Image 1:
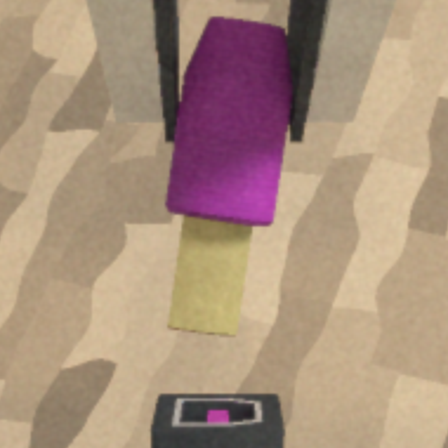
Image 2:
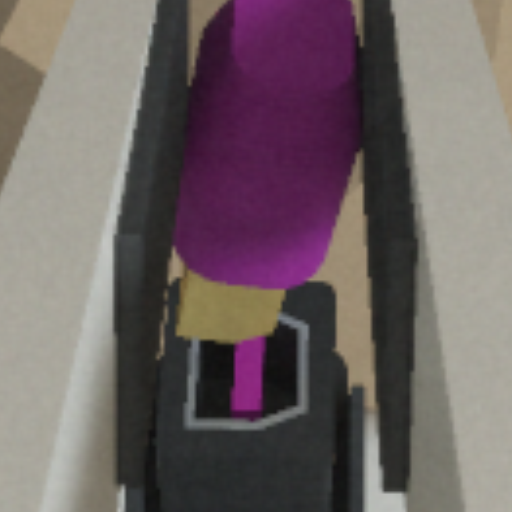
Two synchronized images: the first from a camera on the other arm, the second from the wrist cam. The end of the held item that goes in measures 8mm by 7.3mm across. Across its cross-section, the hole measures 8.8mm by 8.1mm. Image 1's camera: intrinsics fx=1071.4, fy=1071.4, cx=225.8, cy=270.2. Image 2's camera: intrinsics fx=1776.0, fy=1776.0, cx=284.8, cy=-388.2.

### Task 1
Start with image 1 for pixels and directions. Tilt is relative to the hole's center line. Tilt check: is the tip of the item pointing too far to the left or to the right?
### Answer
left
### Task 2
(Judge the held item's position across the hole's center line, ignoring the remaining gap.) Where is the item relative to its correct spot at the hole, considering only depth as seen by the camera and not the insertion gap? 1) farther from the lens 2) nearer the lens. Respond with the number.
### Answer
1
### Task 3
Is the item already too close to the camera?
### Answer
No
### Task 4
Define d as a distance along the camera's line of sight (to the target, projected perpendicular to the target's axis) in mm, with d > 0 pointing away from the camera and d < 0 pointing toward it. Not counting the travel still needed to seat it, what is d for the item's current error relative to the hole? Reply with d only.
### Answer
1
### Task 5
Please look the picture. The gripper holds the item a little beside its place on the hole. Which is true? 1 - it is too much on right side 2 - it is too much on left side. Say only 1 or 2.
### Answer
2
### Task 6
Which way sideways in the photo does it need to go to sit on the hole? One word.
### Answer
right
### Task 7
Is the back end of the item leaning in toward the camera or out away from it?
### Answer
away
